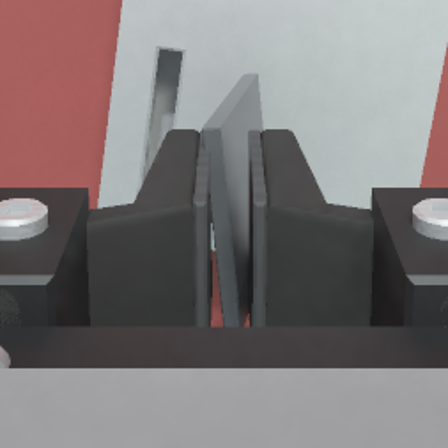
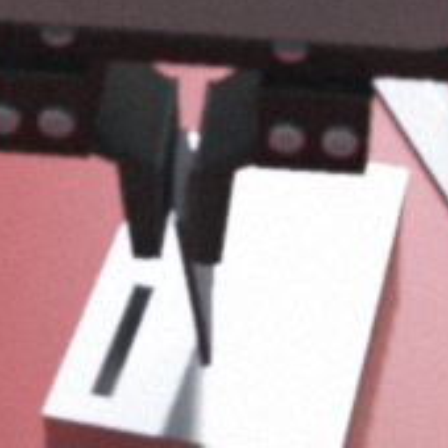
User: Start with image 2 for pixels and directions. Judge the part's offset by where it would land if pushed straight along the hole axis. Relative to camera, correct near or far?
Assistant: Far
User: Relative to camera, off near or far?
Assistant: Near
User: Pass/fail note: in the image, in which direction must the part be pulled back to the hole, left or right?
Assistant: Left
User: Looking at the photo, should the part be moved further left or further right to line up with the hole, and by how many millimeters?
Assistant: Further left, 14.7 mm
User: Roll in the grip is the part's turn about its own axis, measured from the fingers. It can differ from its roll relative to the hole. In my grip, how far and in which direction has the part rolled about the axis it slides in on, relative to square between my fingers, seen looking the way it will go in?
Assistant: 6° counterclockwise
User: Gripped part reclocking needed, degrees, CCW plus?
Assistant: -6°
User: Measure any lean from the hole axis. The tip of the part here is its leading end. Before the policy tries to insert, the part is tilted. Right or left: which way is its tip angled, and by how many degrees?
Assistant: Right, 9 degrees
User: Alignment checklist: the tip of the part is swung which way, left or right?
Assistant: right
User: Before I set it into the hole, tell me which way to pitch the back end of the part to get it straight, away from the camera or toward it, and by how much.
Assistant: Toward the camera by 4°
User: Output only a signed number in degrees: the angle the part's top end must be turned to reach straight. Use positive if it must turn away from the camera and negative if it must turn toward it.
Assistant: -4
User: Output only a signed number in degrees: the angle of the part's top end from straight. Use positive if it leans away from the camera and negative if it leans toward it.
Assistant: 4
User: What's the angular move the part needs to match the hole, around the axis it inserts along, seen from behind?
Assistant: 14 degrees clockwise
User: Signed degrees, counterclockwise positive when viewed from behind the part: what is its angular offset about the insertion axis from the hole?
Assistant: +14
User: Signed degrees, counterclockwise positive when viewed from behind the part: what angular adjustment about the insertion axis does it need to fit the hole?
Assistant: -14
